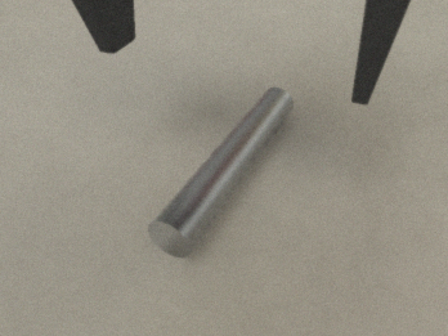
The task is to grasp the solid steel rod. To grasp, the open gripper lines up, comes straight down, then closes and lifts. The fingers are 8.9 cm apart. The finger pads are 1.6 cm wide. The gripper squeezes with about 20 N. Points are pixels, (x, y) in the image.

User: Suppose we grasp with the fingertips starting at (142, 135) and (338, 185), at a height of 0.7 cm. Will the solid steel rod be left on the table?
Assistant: No
